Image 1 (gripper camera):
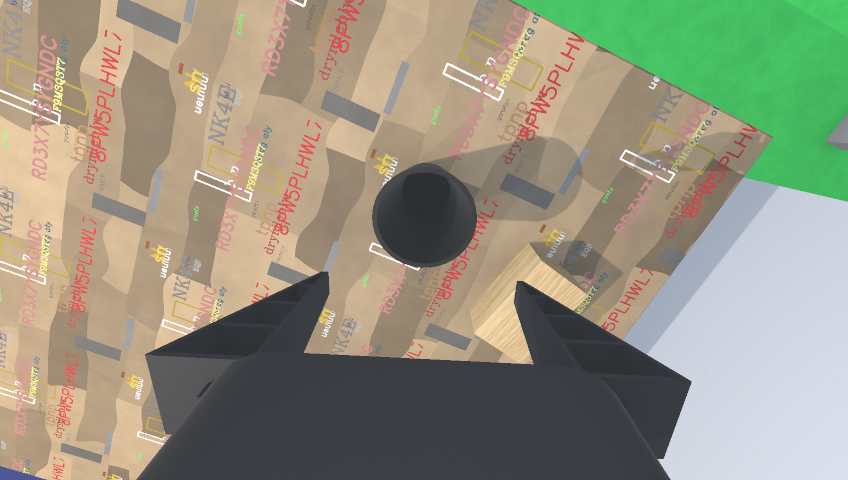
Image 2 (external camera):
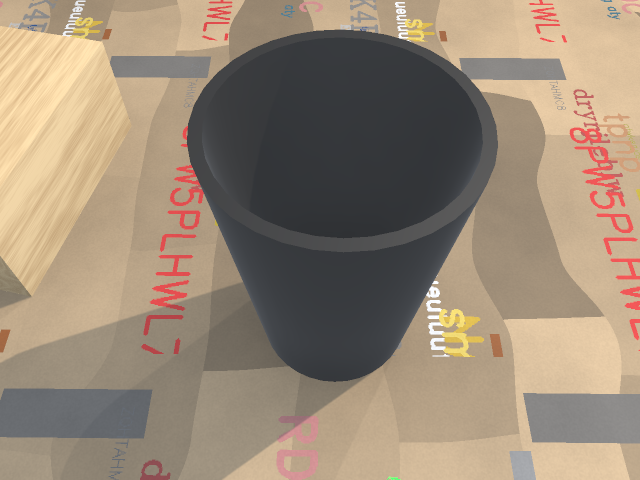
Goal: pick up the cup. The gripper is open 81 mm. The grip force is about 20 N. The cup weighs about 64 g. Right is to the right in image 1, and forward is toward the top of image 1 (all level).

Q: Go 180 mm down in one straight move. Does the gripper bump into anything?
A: Yes.
